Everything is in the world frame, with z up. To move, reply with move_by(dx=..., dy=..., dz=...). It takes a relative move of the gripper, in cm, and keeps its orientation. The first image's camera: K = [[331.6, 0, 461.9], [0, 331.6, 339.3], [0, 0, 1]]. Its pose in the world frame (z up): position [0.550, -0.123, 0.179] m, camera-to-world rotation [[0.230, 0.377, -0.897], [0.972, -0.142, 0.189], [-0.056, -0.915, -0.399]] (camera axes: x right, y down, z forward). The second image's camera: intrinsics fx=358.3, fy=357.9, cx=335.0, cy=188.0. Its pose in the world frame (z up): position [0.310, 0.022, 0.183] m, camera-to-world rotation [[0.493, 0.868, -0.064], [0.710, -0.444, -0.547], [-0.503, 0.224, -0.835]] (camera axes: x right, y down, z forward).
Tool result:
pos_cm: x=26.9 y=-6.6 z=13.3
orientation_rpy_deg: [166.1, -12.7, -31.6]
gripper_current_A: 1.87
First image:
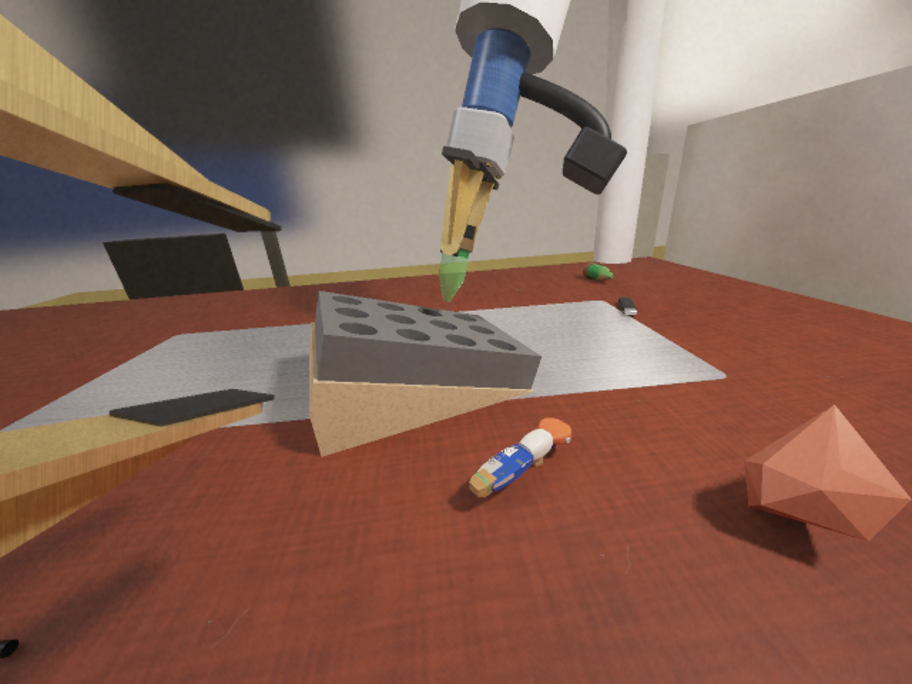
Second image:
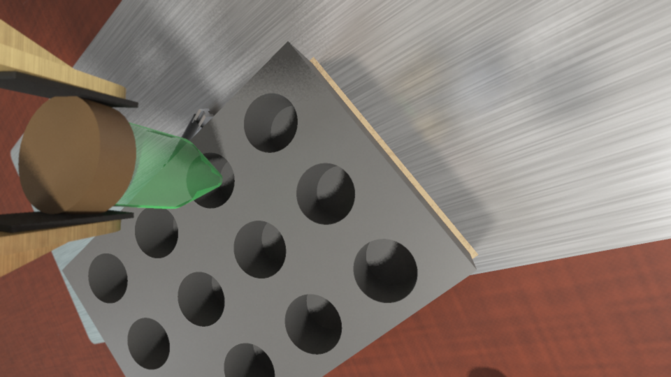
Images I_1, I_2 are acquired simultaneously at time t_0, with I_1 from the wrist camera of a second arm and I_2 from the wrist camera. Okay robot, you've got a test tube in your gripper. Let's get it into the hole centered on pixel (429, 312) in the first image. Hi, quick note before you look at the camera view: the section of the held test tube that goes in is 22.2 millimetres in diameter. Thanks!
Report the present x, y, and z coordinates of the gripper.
x=26.9 y=-6.6 z=13.3

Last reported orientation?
[166.1, -12.7, -31.6]

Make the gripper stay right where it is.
move_by(dx=0.0, dy=0.0, dz=0.0)
